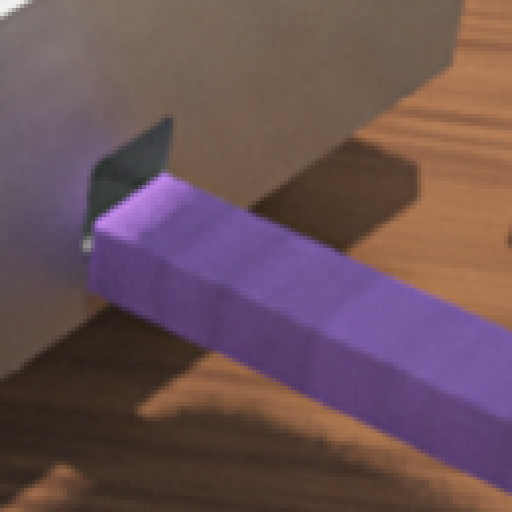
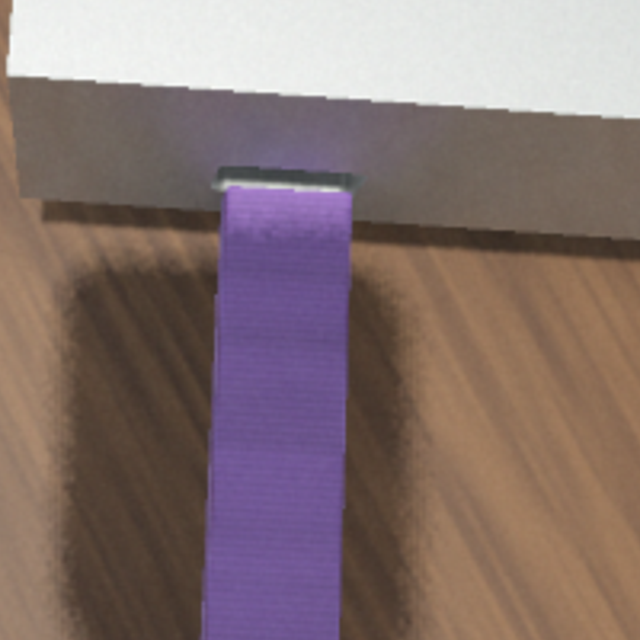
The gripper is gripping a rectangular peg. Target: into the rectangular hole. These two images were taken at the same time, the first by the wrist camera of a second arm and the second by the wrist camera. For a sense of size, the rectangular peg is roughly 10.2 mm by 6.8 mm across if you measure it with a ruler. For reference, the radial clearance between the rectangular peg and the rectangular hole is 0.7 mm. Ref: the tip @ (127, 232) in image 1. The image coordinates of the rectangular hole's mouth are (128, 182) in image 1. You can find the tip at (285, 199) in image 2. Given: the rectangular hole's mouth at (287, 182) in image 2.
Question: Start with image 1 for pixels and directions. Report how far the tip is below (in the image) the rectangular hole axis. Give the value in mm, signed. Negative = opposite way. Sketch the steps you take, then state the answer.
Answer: Tip at (127, 232), rectangular hole at (128, 182)
Gap along the axis ≈ 0.1 mm
Pushed straight in, it lands at (125, 231)
Its miss has a component of 45.3 px down in the image
Scale that way ≈ 12.58 px/mm
Offset = 45.3 / 12.58 = 3.6 mm
Final answer: 3.6
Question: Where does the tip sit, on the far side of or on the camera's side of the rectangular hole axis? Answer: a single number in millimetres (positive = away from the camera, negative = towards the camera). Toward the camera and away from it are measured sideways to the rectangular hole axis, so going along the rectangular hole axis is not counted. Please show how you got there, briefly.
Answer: Image 1: tip at (127, 232), rectangular hole at (128, 182)
Image 2: tip at (285, 199), rectangular hole at (287, 182)
Let g be the gap along the axis, d the offset away from image 1's camera, and s the offset downward in image 1
s ≈ 3.6 mm
In image 1 it looks 1.6 mm out along the axis: 0.89 g + 0.45 d = 1.6
In image 2 it looks -0.1 mm across the axis (right is positive): 0.72 d - 0.69 s = -0.1
Solving: g = 0.1 mm, d = 3.3 mm
Final answer: 3.3
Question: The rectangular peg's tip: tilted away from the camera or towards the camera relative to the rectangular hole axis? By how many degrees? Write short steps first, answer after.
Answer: If it were straight, the rectangular peg would be seen about 64° from end-on
It's seen about 64° from end-on
Its tail end leans 64 - 64 = 0°
Final answer: 0°
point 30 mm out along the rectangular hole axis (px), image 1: (456, 333)
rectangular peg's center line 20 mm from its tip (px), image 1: (338, 331)
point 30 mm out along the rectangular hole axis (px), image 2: (272, 569)
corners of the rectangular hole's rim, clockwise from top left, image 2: (219, 164), (370, 174), (350, 199), (209, 190)
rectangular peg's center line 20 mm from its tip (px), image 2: (275, 443)
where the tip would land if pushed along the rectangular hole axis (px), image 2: (285, 197)
